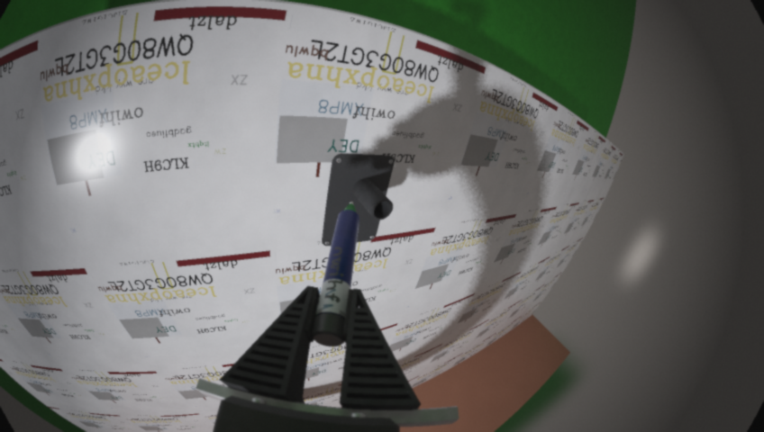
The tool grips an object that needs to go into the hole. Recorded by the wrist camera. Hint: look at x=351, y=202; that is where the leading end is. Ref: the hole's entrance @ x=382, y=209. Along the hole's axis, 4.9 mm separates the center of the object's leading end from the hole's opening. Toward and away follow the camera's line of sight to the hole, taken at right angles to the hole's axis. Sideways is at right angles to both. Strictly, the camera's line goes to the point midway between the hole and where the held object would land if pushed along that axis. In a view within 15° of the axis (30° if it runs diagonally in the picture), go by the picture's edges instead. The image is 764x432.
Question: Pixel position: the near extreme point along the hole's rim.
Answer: x=378, y=204
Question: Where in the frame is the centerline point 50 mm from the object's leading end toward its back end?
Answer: x=343, y=248
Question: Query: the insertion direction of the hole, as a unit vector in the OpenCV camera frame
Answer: [-0.47, -0.52, 0.72]
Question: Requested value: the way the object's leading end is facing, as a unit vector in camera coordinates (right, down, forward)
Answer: [0.02, -0.58, 0.81]
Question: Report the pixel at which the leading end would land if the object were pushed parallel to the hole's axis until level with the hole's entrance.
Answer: x=349, y=199
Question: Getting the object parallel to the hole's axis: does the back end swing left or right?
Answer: Right
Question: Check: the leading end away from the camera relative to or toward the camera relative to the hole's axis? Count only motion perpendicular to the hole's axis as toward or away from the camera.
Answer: Toward
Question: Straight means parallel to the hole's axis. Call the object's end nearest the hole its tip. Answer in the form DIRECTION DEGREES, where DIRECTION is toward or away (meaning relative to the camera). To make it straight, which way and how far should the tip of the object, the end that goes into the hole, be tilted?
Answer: toward 16
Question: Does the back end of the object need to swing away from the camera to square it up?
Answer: Yes
